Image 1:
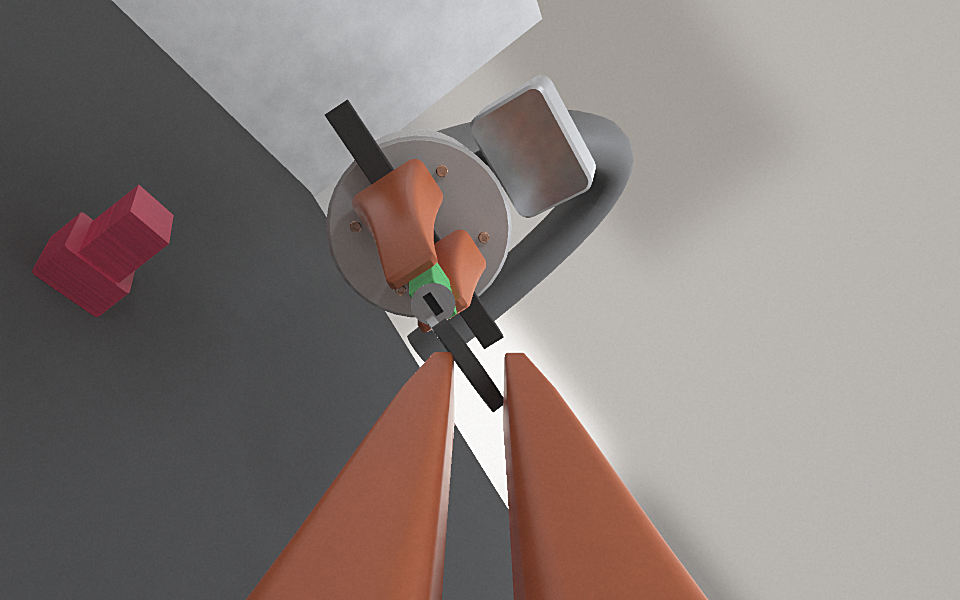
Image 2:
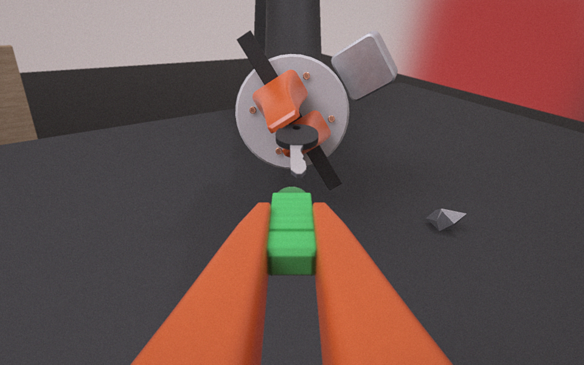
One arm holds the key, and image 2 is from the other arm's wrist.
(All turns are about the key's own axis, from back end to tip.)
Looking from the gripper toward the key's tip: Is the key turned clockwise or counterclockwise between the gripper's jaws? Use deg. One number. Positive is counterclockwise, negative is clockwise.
33
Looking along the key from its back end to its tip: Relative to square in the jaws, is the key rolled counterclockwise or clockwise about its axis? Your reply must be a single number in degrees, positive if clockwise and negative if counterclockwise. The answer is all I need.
-33
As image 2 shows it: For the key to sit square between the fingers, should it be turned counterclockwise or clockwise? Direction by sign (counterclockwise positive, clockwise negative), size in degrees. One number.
33
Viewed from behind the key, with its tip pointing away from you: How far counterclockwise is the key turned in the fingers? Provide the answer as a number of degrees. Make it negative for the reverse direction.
33
